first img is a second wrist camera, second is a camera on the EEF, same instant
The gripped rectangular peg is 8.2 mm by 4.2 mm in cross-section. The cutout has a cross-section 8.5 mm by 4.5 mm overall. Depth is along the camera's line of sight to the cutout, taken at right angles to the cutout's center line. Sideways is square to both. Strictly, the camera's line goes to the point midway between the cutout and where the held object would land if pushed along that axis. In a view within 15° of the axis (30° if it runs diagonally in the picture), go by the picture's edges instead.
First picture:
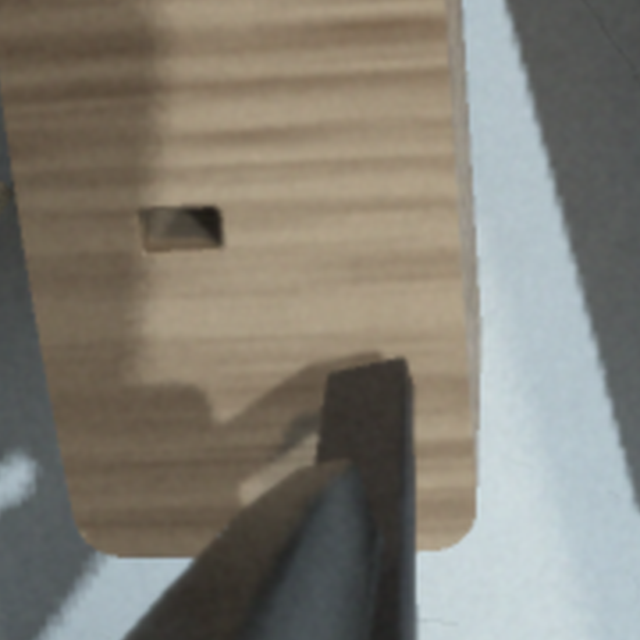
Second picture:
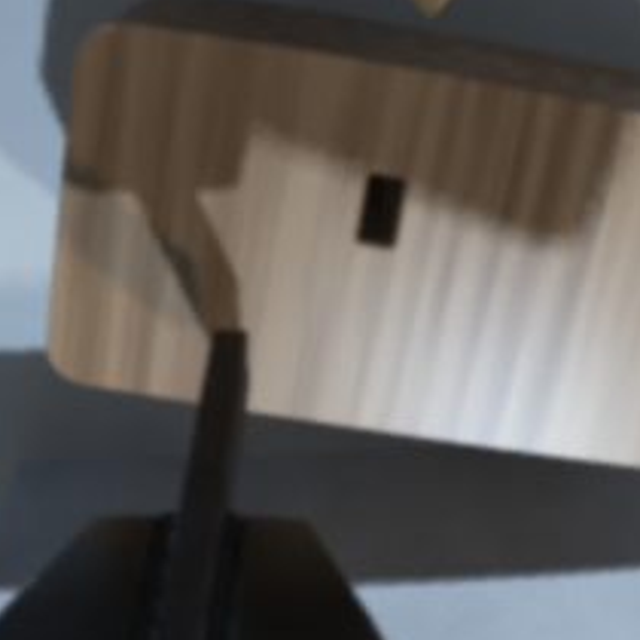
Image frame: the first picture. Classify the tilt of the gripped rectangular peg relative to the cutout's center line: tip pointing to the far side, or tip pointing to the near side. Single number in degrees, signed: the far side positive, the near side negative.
2

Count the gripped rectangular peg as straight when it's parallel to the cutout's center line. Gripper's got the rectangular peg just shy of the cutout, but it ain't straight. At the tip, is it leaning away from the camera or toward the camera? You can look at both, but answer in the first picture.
Away

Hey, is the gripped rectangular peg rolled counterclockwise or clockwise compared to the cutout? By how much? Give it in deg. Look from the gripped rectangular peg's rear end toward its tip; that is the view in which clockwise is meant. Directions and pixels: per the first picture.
counterclockwise, 10°

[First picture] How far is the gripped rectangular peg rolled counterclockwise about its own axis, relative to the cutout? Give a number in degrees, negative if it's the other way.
10

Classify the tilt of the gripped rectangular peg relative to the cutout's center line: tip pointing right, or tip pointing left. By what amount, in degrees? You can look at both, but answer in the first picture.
left, 3°

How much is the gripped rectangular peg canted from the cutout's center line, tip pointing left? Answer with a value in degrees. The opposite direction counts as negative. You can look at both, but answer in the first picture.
3

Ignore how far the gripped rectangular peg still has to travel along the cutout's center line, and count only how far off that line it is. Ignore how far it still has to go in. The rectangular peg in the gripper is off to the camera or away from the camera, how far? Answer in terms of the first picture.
Away from the camera, 4.1 mm.

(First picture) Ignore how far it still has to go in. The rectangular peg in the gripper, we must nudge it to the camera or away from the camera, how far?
To the camera, 4.1 mm.

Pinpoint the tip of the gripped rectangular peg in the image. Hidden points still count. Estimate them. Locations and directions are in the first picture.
(370, 381)

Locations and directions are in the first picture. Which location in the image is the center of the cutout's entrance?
(179, 231)

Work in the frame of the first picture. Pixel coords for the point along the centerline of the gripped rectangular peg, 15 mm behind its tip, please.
(366, 449)

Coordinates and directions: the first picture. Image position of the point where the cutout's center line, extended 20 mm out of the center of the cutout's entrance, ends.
(130, 300)

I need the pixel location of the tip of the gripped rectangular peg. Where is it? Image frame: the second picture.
(231, 359)

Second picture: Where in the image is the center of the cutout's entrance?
(380, 210)

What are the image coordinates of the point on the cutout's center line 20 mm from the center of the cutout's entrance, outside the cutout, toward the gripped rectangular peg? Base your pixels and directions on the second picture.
(391, 263)

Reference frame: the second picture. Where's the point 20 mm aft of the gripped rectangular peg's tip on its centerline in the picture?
(217, 446)

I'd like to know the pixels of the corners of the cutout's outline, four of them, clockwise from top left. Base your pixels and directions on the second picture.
(368, 172), (406, 179), (392, 247), (355, 241)

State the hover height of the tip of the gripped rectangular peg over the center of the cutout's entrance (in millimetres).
6.3 mm

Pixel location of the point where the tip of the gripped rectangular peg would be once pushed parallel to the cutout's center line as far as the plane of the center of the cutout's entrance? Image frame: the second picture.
(235, 338)

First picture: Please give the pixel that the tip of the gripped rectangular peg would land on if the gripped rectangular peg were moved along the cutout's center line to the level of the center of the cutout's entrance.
(375, 357)
